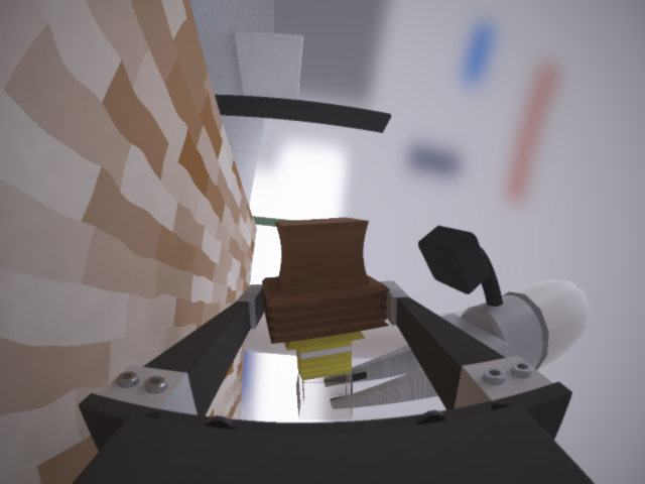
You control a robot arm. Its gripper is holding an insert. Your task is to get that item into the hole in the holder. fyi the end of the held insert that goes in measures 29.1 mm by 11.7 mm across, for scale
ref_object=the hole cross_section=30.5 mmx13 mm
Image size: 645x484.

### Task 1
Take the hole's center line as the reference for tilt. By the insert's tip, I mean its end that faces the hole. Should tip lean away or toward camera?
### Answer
toward

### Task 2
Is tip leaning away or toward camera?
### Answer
away

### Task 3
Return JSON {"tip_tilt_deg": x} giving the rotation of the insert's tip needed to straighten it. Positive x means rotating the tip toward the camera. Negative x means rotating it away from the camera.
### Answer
{"tip_tilt_deg": 2}

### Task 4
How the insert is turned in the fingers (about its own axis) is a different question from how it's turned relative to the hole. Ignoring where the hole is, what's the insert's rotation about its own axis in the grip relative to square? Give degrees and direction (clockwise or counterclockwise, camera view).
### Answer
14° counterclockwise

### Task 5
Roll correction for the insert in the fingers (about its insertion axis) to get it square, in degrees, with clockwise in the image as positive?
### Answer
14°

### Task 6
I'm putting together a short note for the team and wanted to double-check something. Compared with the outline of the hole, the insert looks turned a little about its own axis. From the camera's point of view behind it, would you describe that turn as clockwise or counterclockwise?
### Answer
Counterclockwise

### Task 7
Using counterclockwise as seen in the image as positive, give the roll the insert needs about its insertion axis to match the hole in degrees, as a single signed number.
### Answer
-16

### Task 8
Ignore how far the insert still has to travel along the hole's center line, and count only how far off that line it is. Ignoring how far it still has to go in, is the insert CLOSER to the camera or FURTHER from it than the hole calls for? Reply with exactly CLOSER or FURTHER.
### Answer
CLOSER

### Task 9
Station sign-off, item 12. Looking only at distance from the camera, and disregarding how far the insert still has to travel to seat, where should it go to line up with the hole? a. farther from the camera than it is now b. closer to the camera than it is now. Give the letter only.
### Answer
a
